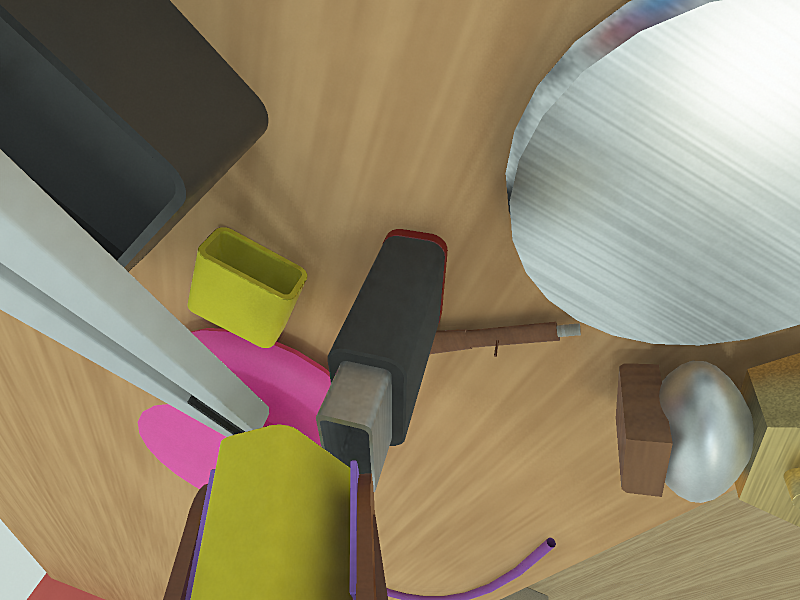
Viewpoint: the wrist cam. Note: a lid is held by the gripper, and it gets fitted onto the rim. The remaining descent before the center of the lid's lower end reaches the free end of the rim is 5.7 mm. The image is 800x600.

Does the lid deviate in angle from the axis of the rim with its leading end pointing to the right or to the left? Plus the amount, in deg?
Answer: 20° left
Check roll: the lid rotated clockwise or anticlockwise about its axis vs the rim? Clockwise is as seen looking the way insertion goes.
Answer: Anticlockwise
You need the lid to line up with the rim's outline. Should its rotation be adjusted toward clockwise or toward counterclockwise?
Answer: It should be adjusted toward clockwise.
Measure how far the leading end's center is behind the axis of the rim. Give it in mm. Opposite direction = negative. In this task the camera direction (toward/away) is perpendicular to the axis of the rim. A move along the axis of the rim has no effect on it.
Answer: 0
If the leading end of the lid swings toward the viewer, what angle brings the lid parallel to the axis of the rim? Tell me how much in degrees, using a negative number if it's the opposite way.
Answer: -2
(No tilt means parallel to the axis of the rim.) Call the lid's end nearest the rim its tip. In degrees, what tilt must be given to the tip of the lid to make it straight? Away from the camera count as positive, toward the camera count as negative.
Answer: +2°
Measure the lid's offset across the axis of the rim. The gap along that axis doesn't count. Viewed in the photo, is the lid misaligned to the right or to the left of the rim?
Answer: Left
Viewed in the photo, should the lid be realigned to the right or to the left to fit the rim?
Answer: Right
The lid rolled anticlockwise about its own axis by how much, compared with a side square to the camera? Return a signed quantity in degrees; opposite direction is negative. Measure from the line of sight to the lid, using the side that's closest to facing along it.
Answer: 34
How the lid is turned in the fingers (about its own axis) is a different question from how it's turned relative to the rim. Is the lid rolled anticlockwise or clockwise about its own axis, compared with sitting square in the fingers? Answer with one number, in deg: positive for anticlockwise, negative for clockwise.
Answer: 22
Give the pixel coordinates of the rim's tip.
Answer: (347, 457)
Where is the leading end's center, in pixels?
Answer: (296, 460)
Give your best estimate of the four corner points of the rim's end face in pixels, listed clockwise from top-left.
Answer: (314, 413), (371, 426), (375, 494), (328, 481)
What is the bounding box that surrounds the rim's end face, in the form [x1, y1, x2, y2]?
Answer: [314, 413, 375, 494]
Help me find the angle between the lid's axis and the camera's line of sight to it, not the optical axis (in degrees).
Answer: 68
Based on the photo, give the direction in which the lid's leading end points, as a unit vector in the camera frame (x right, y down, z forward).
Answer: [-0.06, -0.76, 0.65]
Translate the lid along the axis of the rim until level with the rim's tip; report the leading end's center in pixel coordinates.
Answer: (306, 439)
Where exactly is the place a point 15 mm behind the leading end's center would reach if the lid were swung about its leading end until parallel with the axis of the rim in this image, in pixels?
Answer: (266, 525)
